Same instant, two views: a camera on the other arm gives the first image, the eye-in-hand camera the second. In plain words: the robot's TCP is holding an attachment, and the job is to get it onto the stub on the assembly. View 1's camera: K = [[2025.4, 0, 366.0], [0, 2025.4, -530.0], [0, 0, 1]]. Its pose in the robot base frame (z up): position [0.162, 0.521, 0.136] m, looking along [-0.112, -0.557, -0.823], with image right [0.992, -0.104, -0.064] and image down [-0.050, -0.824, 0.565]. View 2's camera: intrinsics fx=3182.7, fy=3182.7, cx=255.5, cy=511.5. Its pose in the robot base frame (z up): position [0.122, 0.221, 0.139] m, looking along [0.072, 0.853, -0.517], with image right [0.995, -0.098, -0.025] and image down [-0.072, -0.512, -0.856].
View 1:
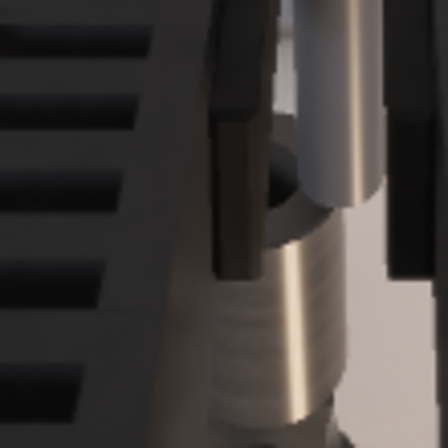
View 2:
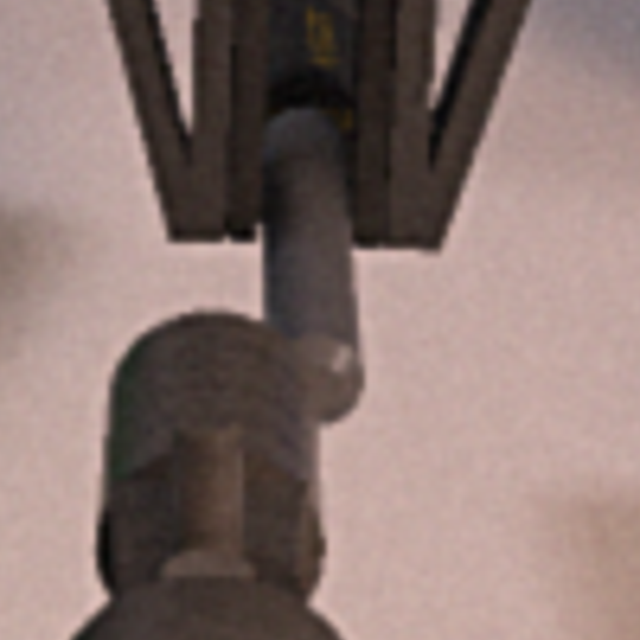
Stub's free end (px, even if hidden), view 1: (341, 186)
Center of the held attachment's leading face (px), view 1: (255, 175)
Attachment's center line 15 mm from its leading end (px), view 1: (262, 309)
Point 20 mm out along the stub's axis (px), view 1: (344, 363)
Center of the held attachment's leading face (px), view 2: (212, 405)
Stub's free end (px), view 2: (314, 390)
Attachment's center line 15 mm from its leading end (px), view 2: (210, 511)
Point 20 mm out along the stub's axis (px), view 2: (322, 533)
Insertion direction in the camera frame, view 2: [-0.01, -0.44, 0.90]
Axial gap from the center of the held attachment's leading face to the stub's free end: 0.1 mm
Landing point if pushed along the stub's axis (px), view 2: (212, 404)
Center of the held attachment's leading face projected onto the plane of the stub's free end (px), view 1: (255, 173)
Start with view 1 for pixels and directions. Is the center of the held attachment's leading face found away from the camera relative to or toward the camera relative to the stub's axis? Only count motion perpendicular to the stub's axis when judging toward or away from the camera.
Away
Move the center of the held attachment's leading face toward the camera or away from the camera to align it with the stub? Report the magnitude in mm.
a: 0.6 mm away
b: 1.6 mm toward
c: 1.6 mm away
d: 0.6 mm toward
b
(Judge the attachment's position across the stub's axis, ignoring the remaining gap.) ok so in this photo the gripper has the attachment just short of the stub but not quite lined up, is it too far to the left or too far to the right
too far to the left
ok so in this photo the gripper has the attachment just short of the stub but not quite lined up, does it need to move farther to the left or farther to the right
farther to the right
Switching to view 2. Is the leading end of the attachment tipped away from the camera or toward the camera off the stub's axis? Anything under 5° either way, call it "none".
none
